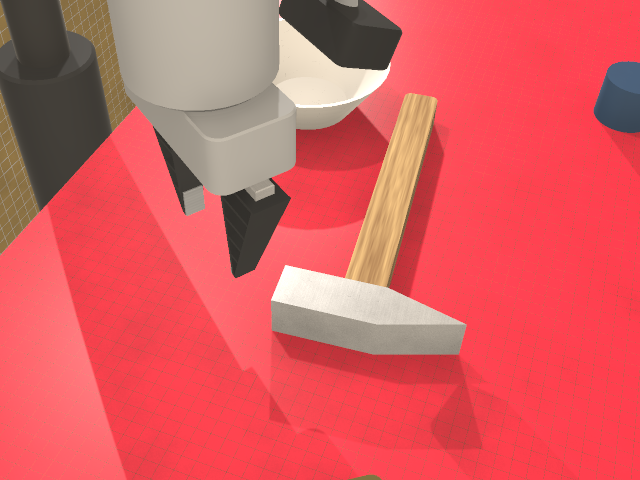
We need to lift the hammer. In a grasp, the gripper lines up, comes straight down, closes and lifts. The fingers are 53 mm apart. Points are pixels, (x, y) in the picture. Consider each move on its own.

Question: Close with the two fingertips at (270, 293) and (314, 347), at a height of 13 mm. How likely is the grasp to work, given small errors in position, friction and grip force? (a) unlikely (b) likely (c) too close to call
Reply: a

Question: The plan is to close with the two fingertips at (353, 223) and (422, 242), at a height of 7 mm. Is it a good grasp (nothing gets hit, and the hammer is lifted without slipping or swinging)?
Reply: No

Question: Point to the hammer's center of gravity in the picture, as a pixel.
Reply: (356, 298)
